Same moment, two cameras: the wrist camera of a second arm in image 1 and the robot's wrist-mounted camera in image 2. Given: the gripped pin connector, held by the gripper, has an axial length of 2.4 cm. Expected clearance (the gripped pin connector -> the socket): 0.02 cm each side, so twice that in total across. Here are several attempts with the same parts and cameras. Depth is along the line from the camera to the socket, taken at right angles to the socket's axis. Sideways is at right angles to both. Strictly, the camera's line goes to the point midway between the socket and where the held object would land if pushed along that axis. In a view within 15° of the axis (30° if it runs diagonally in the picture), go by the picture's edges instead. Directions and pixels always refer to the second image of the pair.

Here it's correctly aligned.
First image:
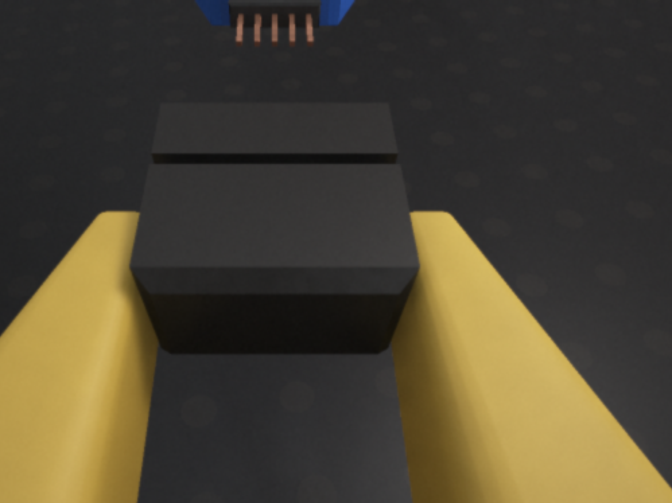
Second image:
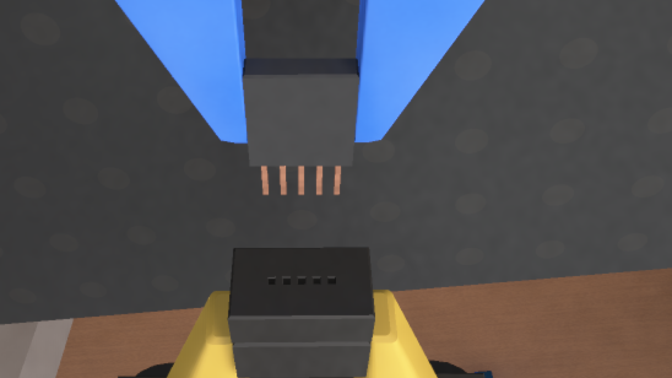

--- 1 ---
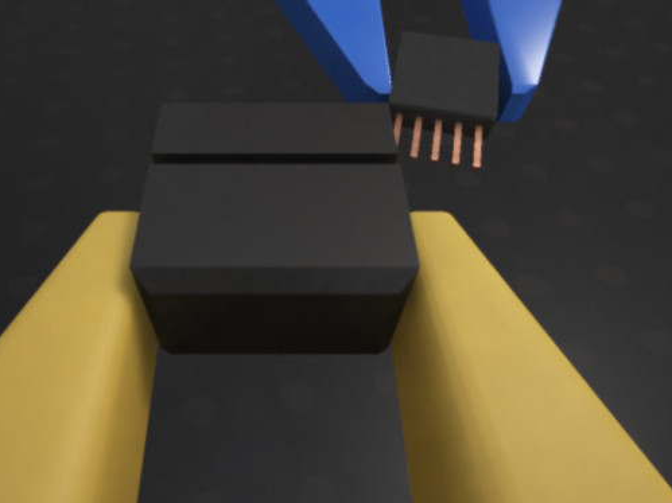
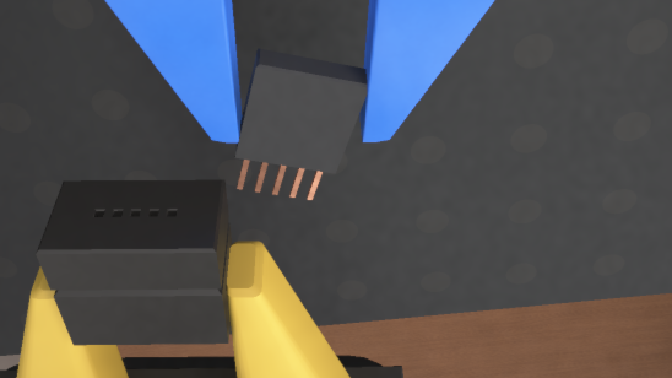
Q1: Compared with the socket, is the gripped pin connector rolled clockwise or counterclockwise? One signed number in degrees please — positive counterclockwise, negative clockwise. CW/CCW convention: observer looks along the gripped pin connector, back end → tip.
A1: 0.0

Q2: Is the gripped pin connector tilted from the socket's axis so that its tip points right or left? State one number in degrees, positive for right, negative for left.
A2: -12.2

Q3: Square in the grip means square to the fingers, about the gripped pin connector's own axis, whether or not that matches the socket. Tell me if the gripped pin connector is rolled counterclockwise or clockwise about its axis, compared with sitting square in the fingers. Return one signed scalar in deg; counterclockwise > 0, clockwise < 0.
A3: -0.4

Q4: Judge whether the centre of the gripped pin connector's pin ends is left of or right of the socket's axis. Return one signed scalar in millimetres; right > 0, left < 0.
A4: 19.7

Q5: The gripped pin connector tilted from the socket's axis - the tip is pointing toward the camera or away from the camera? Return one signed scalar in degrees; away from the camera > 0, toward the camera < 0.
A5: 6.4
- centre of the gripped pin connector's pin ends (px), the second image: x=274, y=192
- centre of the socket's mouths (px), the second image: x=135, y=212
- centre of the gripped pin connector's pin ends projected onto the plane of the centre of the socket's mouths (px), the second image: x=275, y=199

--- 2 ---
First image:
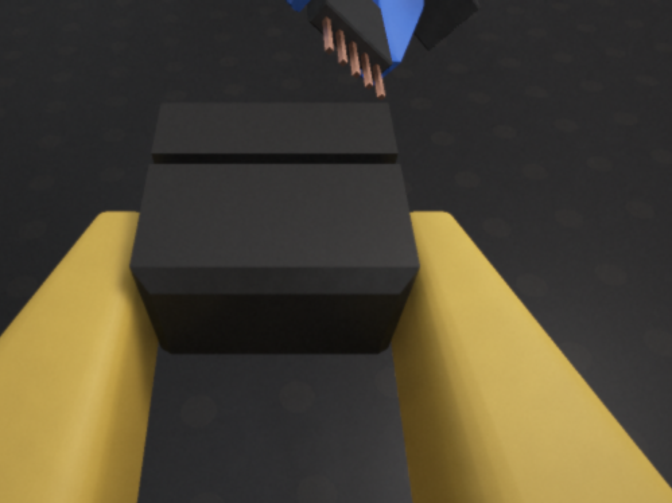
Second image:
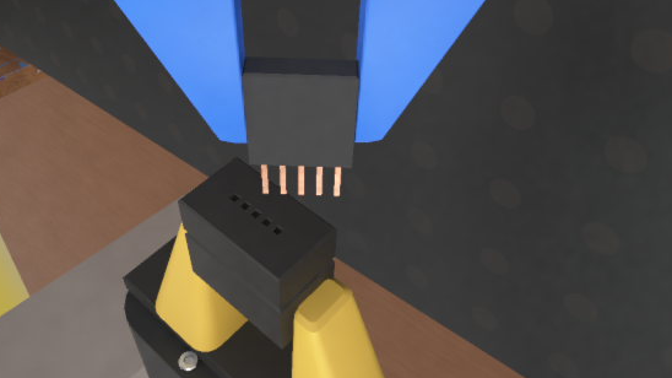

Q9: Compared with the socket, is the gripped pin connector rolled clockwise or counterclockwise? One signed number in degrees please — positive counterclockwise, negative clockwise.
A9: 39.8

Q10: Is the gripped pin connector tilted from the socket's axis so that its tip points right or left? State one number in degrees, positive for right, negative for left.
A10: 0.0

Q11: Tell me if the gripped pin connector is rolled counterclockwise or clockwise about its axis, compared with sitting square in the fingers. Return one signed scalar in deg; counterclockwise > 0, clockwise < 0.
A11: -2.9

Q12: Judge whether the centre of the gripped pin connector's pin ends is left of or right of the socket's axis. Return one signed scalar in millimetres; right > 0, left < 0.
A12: 7.2

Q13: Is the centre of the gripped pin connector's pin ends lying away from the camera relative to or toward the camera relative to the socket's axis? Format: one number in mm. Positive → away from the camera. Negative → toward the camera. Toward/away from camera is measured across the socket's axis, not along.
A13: -8.2

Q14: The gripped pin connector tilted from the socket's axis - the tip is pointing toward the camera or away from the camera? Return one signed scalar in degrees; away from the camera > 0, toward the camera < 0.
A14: 0.0
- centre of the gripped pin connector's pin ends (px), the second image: x=301, y=192
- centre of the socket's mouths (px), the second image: x=255, y=213
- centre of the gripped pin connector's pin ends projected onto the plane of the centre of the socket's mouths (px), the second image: x=301, y=252

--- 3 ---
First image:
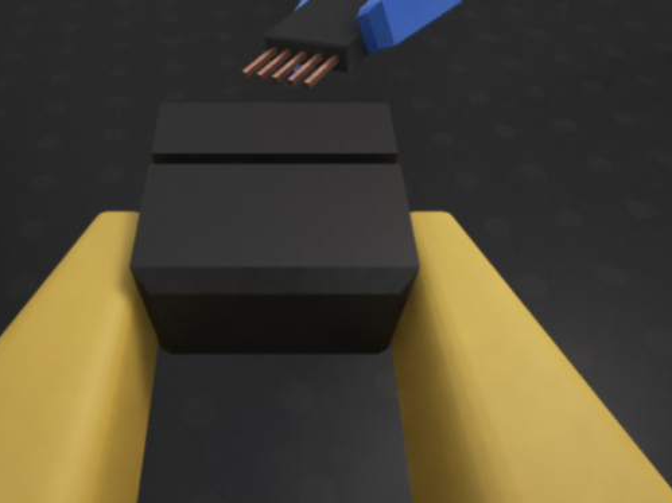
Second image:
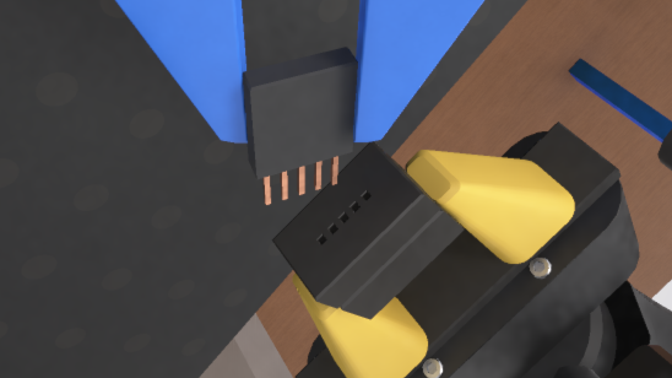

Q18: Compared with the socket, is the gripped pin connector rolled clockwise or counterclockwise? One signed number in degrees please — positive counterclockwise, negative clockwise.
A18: -11.2

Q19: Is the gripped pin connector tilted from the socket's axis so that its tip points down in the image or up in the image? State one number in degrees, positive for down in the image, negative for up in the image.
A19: 32.6

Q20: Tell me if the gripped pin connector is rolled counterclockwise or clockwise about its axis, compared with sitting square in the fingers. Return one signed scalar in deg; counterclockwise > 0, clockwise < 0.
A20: 20.8

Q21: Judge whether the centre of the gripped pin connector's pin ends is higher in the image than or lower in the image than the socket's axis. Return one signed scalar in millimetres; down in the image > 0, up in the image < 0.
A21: 0.0

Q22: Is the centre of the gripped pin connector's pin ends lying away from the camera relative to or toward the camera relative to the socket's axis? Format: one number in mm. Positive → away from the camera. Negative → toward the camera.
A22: -0.1

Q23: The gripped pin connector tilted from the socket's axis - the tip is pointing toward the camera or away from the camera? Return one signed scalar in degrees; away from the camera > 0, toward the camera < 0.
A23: 10.9
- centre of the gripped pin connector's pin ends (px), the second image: x=301, y=192
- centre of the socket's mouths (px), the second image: x=343, y=217
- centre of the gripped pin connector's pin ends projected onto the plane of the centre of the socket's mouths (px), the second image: x=344, y=218

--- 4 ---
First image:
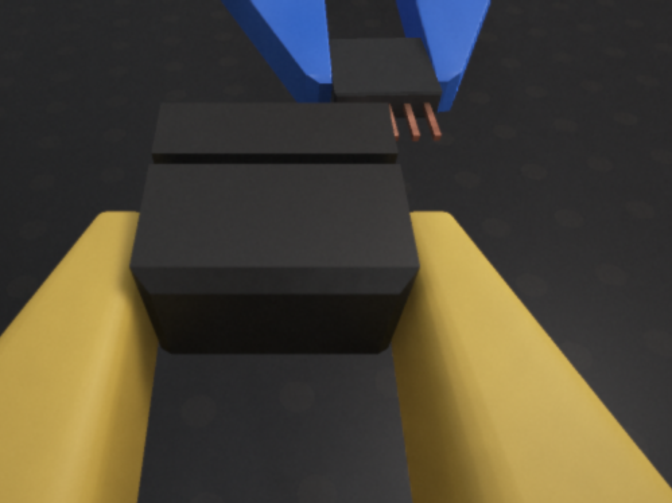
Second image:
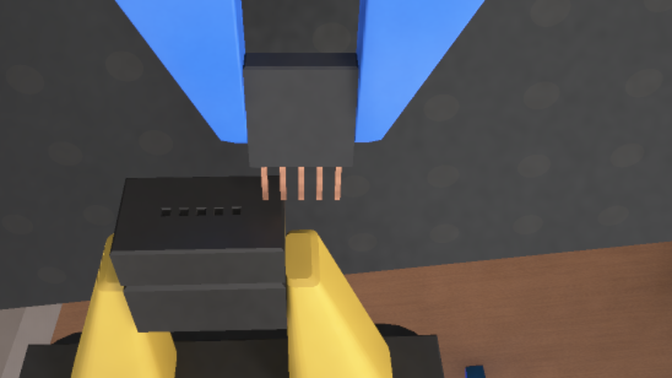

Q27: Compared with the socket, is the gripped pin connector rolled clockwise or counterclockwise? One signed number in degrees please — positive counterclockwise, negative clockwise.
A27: -1.0

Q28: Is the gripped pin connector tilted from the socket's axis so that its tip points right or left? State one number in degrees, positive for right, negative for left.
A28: -0.7

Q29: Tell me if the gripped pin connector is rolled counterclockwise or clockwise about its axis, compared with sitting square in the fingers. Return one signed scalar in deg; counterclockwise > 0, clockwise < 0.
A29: 0.0

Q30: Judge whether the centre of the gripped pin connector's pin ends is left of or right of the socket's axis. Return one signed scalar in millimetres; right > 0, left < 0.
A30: 14.4

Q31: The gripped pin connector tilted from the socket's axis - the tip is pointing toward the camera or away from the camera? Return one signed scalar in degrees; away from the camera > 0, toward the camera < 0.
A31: -5.8
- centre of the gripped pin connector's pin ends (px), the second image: x=301, y=198
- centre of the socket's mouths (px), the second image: x=201, y=211
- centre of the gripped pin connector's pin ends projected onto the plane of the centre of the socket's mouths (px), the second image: x=301, y=209
